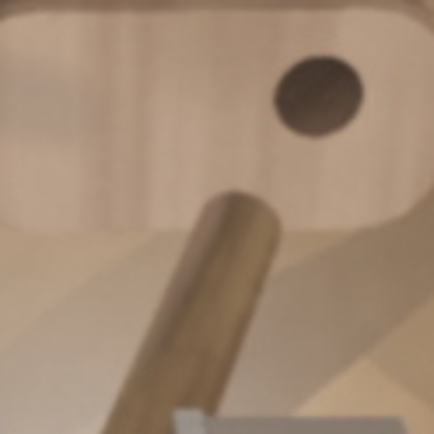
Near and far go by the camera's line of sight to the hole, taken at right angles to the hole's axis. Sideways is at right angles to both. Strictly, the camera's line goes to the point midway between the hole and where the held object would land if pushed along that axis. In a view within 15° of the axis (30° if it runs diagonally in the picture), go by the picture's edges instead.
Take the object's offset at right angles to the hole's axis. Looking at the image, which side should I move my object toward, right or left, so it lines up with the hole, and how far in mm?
Right, 10.6 mm
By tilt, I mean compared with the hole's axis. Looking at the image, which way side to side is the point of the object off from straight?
Right
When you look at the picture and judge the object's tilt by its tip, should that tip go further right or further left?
The tip should go further left.
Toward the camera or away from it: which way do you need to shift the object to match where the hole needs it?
Toward
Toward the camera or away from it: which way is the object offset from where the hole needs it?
Away
